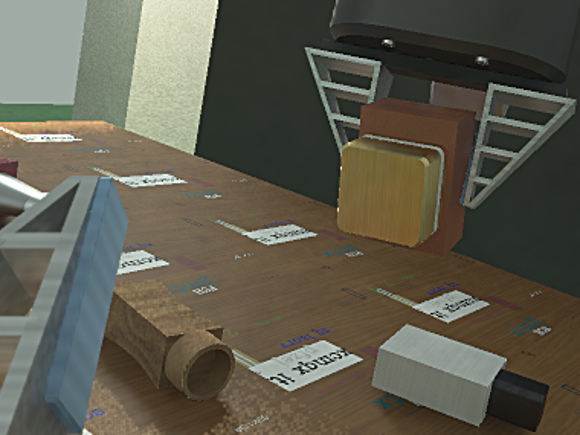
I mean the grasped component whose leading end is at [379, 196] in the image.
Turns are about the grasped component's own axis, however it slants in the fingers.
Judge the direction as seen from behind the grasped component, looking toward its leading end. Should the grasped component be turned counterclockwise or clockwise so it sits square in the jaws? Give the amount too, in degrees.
counterclockwise, 4°
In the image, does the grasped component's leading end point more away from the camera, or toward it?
toward
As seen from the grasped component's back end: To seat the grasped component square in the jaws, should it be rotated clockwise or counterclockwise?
counterclockwise
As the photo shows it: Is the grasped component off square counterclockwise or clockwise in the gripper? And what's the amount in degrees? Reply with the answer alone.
counterclockwise, 4°
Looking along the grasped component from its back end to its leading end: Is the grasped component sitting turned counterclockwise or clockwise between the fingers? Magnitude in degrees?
clockwise, 4°
